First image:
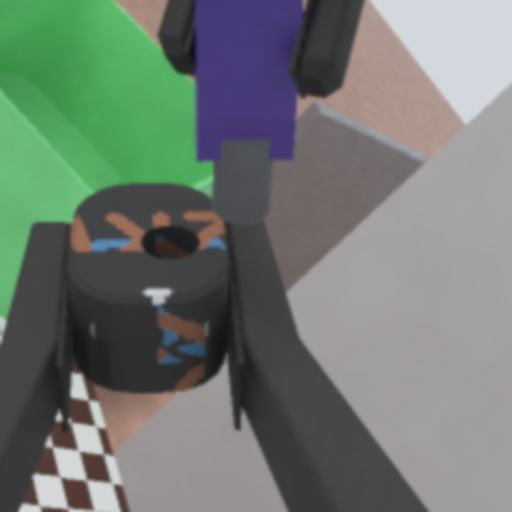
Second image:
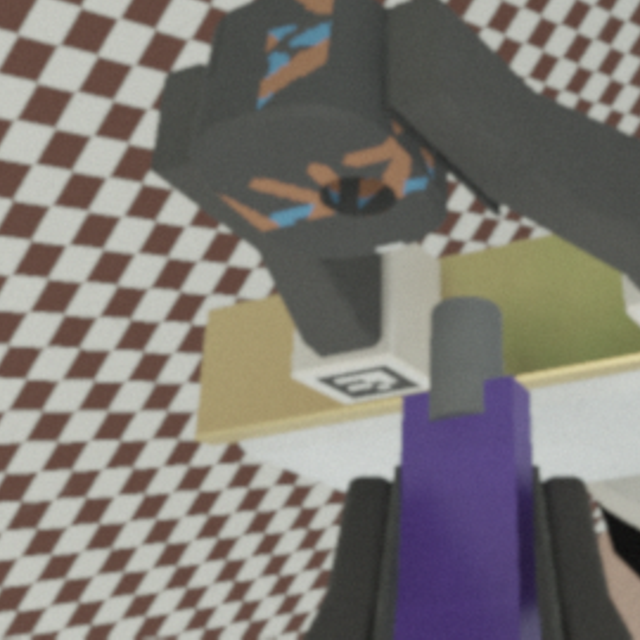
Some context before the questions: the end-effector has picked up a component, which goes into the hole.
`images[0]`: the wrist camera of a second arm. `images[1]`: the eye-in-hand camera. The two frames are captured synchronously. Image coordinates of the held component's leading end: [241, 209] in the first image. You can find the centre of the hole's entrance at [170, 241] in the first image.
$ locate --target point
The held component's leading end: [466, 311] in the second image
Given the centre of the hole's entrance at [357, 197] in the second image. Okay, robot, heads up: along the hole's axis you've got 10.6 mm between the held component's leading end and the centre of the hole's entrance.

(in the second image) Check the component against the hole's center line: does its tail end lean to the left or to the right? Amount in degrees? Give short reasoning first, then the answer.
Leading end at [466, 311]
20 mm back along its center line: [466, 527]
If it were straight, that would be at [466, 527]
The difference has a component of 0.0 px to the left
At about 11.17 px/mm, that's 0.0 / 11.17 = 0.0 mm
Its tail end leans asin(0.0 / 20) = 0° that way
So: 0 deg

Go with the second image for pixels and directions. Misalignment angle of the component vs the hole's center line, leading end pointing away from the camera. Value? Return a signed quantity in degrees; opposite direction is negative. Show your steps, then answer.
If it were straight, the component would be seen about 65° from end-on
It's seen about 65° from end-on
Its tail end leans 65 - 65 = 0°
So: 0

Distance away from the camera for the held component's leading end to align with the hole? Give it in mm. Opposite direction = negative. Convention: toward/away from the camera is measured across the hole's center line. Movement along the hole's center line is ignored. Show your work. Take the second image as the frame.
The second image: leading end at [466, 311], hole at [357, 197]
The first image: leading end at [241, 209], hole at [170, 241]
Let g be the gap along the axis, d the offset away from the second image's camera, and s the offset to the right in the second image
s ≈ 11.7 mm
In the second image it looks 10.7 mm out along the axis: 0.87 g + 0.5 d - 0.03 s = 10.7
In the first image it looks 4.1 mm out along the axis: 0.83 g - 0.51 d - 0.25 s = 4.1
Solving: g = 10.7 mm, d = 3.6 mm
So: -3.6
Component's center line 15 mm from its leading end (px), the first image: [244, 102]
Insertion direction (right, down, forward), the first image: [0.03, 0.88, 0.48]
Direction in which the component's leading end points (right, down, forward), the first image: [0.03, 0.88, 0.48]
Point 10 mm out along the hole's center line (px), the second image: [351, 286]
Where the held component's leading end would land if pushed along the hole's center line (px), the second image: [465, 216]
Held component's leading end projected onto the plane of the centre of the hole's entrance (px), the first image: [238, 277]
